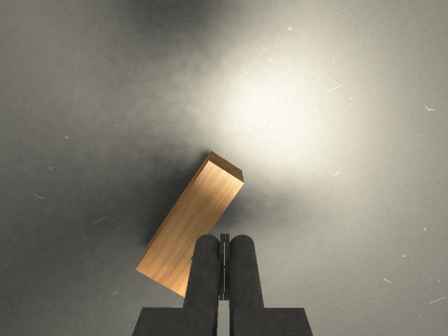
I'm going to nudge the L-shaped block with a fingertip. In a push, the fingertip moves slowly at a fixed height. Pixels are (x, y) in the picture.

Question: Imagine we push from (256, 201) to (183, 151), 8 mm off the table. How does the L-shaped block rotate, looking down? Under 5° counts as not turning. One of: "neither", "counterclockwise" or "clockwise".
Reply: counterclockwise
